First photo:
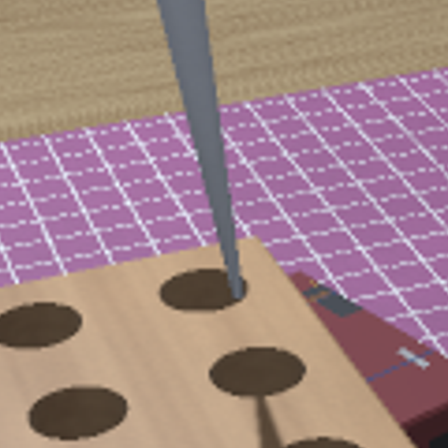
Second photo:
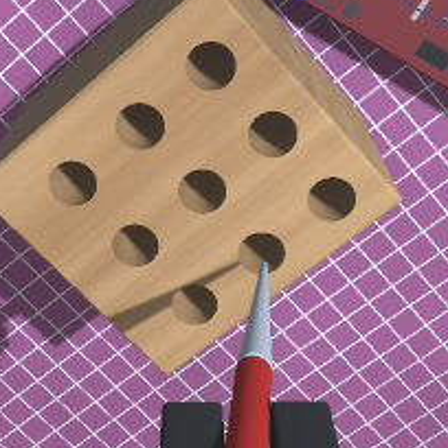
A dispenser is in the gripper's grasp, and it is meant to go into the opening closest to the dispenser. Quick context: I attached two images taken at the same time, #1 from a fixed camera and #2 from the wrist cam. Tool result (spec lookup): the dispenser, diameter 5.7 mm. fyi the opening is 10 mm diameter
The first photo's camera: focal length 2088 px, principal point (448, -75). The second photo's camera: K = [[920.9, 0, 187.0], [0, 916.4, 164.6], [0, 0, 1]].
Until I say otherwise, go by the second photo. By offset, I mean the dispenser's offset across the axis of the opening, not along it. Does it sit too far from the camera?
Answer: No.

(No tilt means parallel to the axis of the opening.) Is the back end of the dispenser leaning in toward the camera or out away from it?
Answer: toward

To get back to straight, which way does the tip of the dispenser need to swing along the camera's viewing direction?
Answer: Toward the camera

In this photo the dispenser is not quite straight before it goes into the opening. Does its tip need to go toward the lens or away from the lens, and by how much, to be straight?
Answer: Toward the lens, 6°

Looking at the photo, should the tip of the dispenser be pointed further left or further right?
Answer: It should be pointed further left.

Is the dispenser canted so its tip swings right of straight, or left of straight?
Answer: Right
